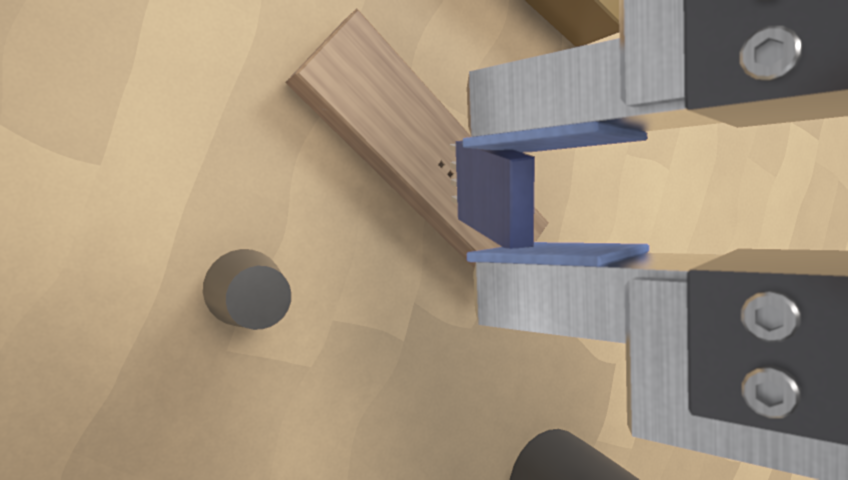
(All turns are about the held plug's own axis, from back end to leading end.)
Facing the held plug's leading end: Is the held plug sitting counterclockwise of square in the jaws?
no

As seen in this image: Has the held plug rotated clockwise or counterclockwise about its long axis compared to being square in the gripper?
counterclockwise

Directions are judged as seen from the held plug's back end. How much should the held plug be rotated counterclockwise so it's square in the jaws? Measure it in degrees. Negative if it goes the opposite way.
-7
